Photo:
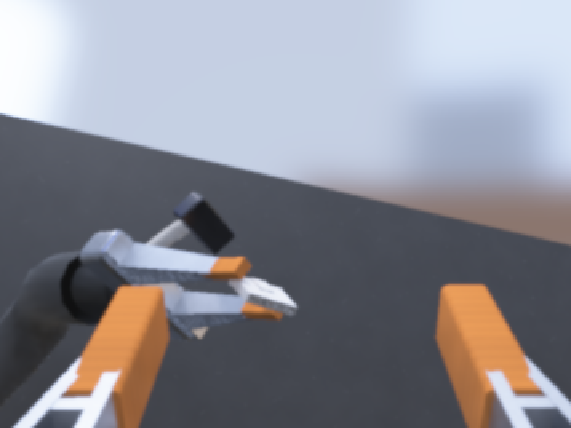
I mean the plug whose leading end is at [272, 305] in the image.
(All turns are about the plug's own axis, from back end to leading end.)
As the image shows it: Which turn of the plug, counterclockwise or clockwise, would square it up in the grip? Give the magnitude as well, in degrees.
26° clockwise
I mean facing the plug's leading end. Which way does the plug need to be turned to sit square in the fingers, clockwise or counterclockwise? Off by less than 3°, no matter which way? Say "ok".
clockwise
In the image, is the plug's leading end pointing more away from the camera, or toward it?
toward
